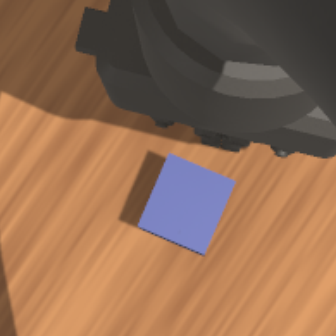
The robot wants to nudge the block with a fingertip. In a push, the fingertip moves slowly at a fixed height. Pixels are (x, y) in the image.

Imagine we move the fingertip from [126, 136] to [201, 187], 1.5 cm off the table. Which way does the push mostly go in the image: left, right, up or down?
right

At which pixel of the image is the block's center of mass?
[186, 206]

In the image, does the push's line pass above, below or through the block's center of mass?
Above it

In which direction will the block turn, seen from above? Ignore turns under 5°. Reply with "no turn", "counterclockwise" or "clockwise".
clockwise
